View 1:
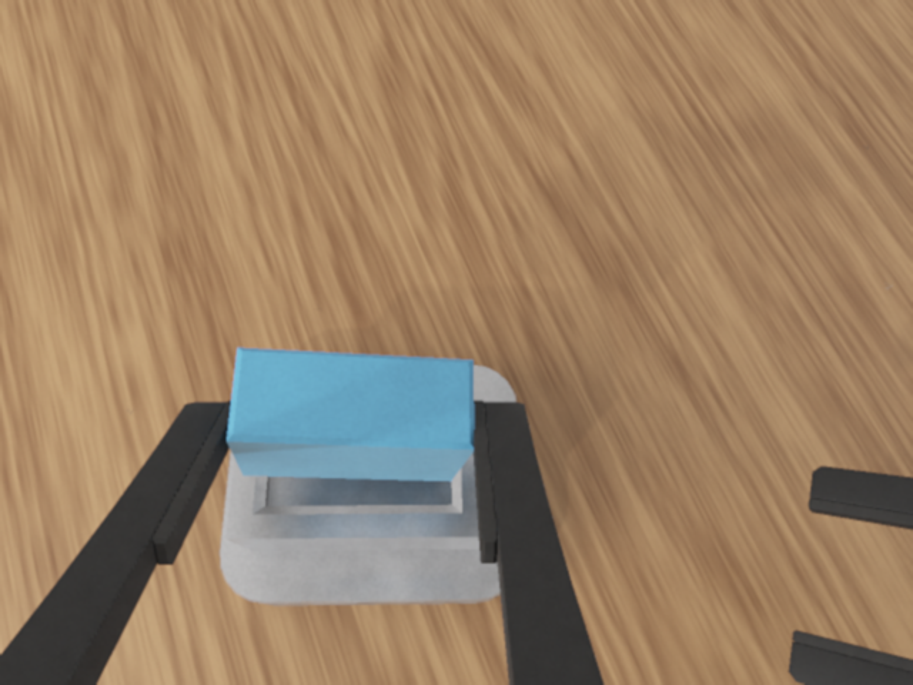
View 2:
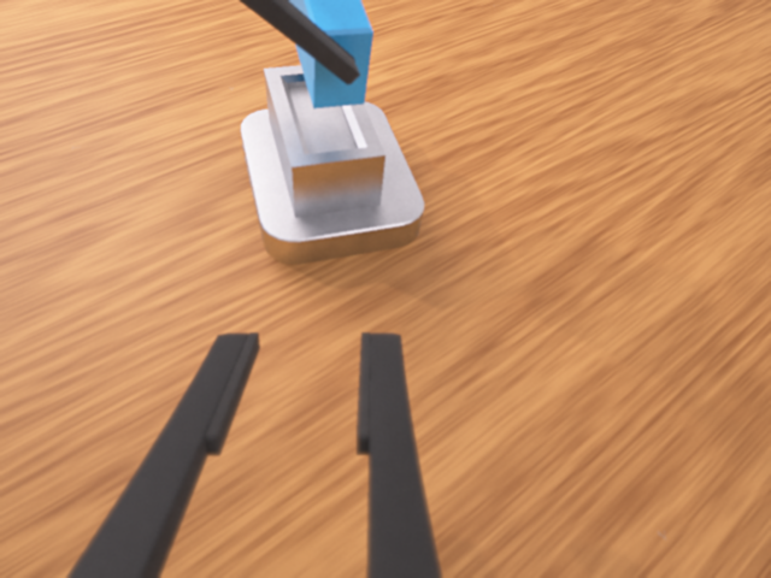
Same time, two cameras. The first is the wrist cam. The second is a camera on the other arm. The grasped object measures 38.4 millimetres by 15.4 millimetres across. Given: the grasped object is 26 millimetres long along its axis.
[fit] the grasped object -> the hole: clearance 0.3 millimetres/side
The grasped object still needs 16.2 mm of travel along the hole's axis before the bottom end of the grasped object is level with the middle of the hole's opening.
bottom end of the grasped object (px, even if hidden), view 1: (351, 439)
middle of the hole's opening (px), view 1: (359, 465)
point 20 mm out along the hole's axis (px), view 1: (348, 441)
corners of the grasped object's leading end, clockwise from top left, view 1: (256, 401), (445, 409), (445, 477), (249, 471)
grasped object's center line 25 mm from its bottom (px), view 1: (356, 398)
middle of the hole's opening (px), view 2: (321, 109)
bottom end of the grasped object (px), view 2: (325, 64)
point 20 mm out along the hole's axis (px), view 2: (320, 53)
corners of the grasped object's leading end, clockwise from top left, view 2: (292, 27), (333, 24), (360, 104), (315, 108)
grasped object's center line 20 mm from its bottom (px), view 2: (327, 5)
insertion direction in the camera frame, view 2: [-0.08, 0.60, 0.80]
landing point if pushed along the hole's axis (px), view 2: (325, 108)
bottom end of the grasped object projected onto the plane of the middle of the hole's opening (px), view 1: (359, 458)

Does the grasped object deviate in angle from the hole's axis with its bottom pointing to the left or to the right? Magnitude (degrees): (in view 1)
left, 8°

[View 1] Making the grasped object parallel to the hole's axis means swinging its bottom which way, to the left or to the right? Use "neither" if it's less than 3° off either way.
right

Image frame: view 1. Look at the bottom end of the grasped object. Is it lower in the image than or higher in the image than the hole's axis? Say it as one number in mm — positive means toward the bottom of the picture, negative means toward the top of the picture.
-1.4

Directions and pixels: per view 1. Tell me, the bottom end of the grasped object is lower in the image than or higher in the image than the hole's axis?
higher

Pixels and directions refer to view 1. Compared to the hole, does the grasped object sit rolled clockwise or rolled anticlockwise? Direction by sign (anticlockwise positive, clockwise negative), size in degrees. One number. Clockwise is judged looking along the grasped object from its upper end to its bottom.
0

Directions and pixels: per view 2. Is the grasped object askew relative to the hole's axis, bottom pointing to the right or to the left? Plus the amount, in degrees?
left, 2°
